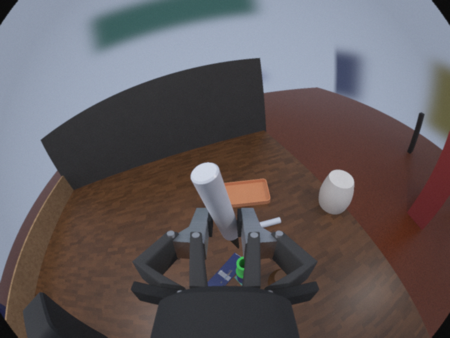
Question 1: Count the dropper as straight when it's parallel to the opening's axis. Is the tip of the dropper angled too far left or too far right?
Too far right
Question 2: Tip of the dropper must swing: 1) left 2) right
1
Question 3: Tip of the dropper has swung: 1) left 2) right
2
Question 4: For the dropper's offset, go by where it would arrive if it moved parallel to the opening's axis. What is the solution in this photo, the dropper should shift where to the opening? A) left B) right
B
